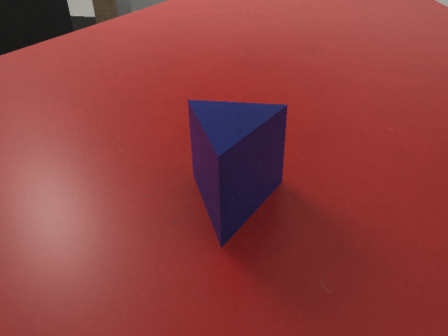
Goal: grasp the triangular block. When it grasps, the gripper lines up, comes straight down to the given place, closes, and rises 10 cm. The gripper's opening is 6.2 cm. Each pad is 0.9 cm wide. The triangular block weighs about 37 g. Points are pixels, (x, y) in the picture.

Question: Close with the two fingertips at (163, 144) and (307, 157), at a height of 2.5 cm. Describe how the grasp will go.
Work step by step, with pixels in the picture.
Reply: Way in: clear.
The fingers overlap it by 1.6 cm from their tips.
Width at the pads: 3.2 cm
Once gripped, the pads press on it about 25° from head-on.
Weight: about 37 g
Center of mass: (232, 160), 0.1 cm horizontally from the middle of where it's gripped
The pads can hold that.
Answer: It's held firmly, and lifts cleanly.
